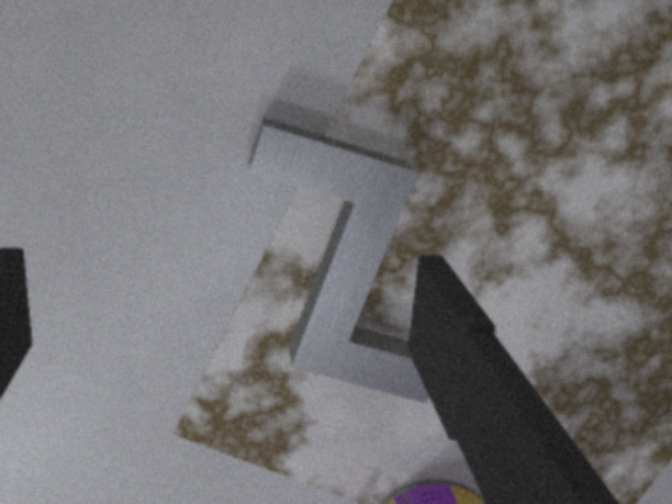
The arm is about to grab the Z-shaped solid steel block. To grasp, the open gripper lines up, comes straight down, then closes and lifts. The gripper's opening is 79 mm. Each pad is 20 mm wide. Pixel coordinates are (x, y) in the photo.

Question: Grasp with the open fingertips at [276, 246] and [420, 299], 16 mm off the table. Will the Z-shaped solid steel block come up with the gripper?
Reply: Yes
